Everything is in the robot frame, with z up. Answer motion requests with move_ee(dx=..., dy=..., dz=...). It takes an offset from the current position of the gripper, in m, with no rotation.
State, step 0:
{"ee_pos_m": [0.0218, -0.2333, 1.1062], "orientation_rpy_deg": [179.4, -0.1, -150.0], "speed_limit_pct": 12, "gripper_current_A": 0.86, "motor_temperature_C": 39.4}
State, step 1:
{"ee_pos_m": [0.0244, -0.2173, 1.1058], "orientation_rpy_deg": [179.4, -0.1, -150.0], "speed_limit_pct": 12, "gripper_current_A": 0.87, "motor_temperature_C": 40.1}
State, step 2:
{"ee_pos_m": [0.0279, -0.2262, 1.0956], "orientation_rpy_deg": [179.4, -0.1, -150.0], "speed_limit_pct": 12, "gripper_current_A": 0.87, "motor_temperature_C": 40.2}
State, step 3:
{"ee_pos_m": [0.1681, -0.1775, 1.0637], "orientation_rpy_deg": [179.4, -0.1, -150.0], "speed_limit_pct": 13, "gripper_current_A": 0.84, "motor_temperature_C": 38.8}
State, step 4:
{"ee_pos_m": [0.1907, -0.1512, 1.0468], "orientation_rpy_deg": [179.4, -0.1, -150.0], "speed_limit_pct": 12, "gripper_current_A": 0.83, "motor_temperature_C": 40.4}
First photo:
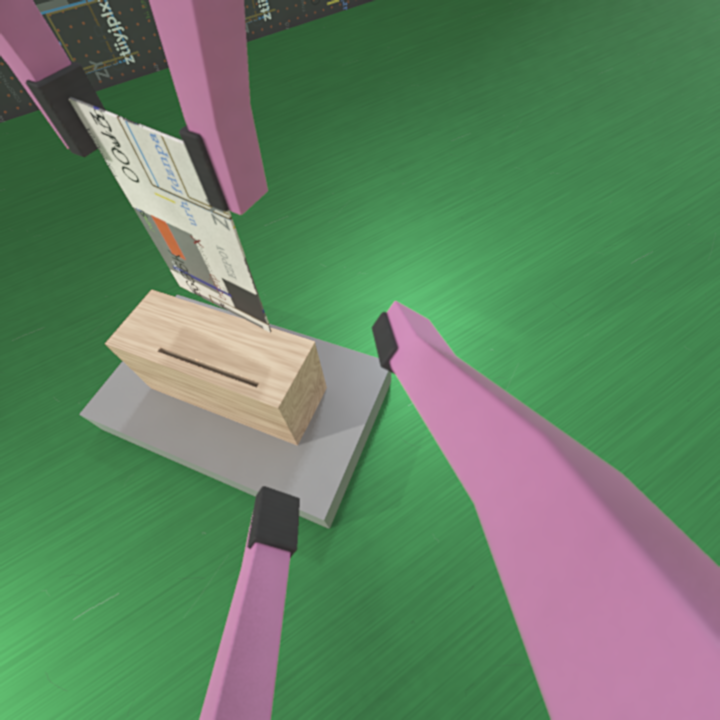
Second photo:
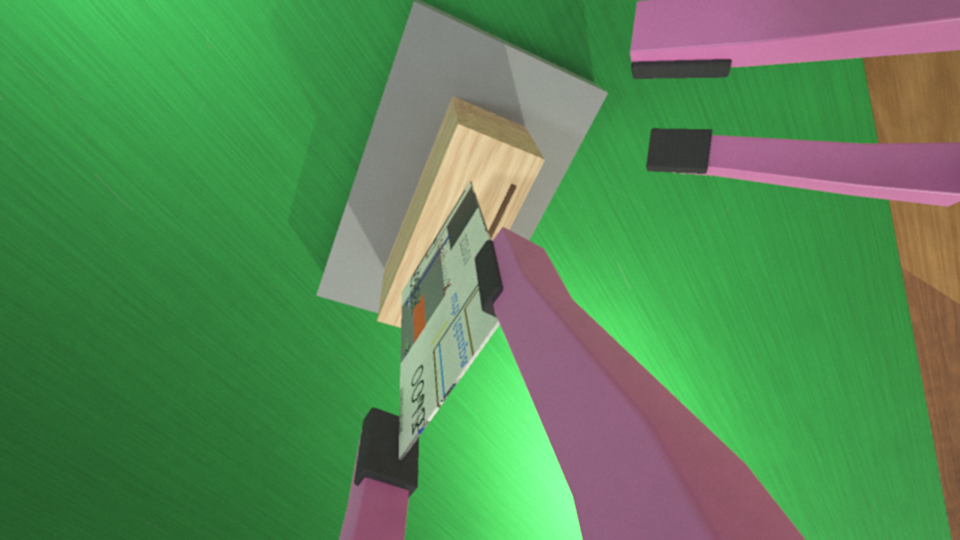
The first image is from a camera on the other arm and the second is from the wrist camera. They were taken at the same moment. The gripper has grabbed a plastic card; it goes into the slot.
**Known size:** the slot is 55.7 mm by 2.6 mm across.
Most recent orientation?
[179.4, -0.1, -150.0]
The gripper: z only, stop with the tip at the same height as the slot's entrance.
move_ee(dx=0.0000, dy=0.0000, dz=-0.0155)
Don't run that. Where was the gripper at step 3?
[0.1681, -0.1775, 1.0637]
